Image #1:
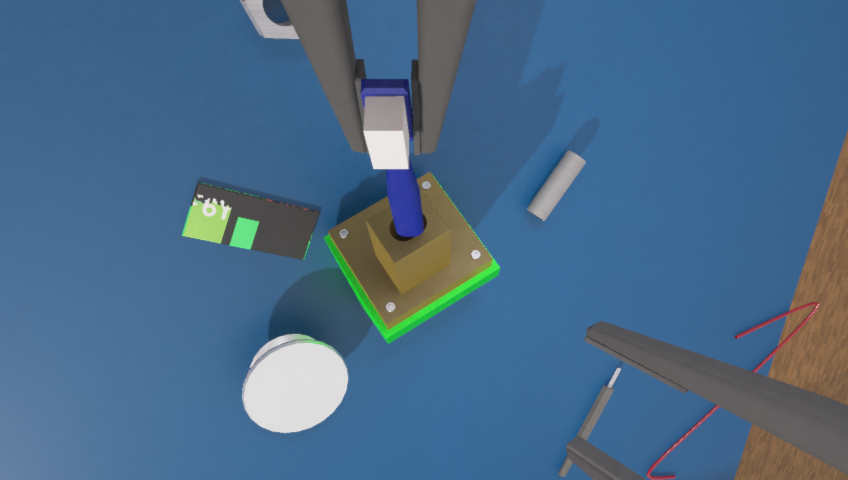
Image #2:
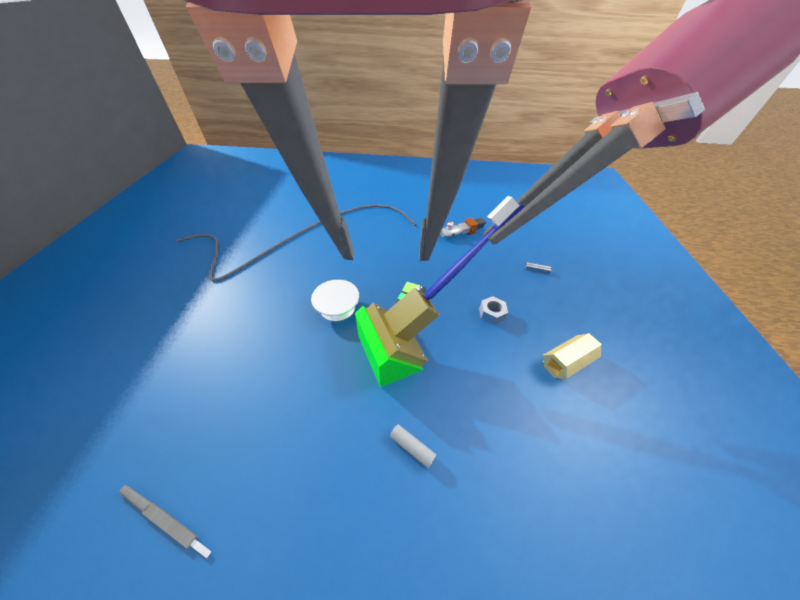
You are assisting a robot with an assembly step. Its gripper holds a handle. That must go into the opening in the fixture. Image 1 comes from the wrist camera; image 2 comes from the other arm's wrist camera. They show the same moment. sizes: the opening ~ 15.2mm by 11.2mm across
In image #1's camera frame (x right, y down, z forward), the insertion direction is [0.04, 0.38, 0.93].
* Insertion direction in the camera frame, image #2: [-0.72, 0.64, 0.25]
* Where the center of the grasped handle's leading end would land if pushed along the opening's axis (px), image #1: (410, 232)
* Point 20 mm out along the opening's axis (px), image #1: (404, 203)
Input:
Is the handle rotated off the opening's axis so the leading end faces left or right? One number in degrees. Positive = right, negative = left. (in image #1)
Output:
+1
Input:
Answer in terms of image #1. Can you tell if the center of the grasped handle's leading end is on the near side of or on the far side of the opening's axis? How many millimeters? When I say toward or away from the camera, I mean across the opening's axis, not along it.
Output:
3.4 mm to the near side
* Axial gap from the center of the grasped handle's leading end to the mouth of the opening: 1.7 mm
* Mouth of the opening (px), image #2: (427, 301)
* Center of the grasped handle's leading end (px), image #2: (426, 297)
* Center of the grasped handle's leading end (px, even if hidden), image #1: (410, 231)
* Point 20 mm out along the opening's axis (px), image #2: (444, 286)
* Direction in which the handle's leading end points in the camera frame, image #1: [0.04, 0.31, 0.95]
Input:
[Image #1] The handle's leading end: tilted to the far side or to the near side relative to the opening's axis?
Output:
Far side
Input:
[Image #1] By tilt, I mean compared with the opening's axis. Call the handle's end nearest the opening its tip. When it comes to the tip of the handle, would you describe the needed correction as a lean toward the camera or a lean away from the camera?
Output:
Toward
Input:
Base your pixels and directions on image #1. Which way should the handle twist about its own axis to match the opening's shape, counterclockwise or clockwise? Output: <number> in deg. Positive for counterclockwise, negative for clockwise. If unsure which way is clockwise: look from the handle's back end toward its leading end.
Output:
+34
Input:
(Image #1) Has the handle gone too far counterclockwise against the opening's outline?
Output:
No
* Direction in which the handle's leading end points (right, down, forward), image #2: [-0.67, 0.69, 0.27]
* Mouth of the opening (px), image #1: (408, 225)
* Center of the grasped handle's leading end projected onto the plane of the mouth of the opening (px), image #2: (425, 299)
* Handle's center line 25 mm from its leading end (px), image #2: (446, 277)
